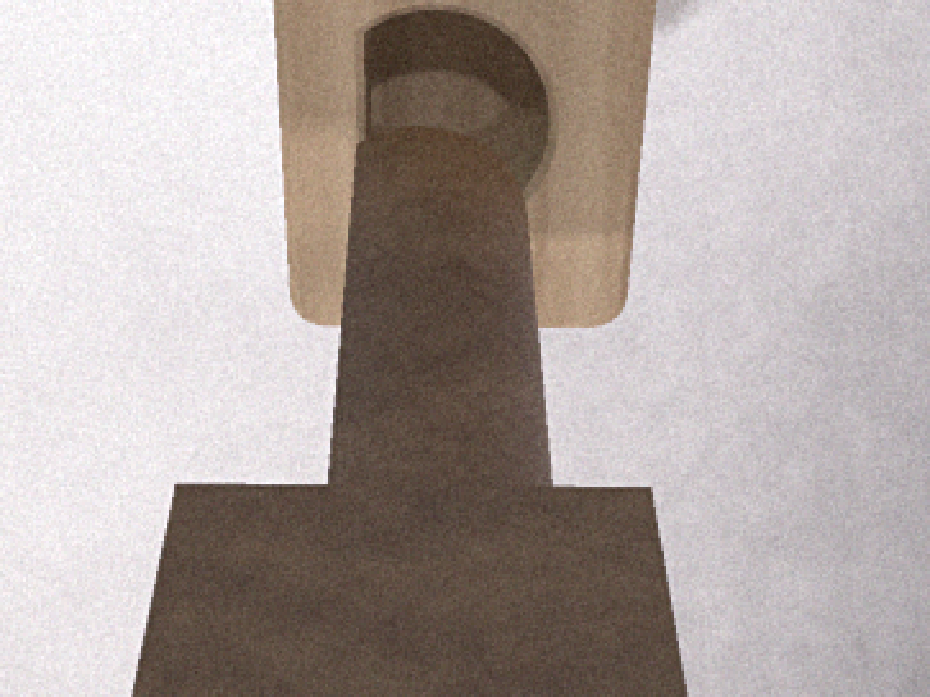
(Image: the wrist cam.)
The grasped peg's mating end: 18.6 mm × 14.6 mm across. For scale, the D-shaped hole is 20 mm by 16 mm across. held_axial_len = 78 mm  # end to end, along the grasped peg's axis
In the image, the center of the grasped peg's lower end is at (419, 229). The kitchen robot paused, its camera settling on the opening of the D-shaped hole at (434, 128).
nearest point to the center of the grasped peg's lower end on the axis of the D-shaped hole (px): (435, 162)

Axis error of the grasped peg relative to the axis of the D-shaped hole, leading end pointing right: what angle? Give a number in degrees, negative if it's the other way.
0

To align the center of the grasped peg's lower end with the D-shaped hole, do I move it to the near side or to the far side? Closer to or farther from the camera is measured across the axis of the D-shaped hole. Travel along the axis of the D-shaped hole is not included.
near side

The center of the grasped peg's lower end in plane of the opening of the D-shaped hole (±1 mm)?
no
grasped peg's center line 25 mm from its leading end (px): (417, 389)
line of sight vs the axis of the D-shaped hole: 24 degrees

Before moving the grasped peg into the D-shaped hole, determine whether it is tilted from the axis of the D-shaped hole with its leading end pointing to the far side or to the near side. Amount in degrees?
0 degrees
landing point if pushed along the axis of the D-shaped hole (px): (419, 194)

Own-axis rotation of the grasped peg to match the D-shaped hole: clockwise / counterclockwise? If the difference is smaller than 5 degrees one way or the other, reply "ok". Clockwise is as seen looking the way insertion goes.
ok

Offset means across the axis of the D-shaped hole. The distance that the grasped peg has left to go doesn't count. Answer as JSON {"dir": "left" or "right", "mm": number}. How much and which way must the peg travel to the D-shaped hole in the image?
{"dir": "right", "mm": 1.4}

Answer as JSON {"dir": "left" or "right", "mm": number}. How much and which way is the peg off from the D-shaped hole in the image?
{"dir": "left", "mm": 1.4}
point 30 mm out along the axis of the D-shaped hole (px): (438, 305)
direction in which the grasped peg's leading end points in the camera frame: [-0.01, -0.65, 0.76]
